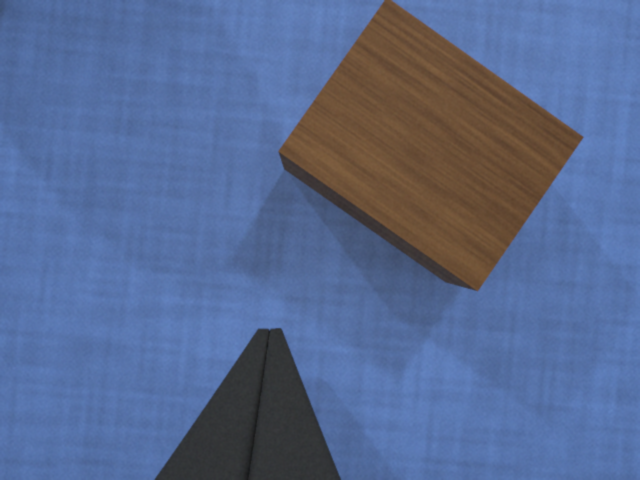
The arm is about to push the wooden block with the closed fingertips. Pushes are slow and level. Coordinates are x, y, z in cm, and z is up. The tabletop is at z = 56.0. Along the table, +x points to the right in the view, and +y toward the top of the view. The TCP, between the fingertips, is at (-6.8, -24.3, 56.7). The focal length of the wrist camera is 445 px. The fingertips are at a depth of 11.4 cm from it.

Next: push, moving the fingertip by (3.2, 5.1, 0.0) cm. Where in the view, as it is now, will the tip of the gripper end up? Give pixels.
(394, 147)

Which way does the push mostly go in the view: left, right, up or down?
up

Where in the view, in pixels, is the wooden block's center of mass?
(419, 154)

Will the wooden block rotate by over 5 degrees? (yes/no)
yes
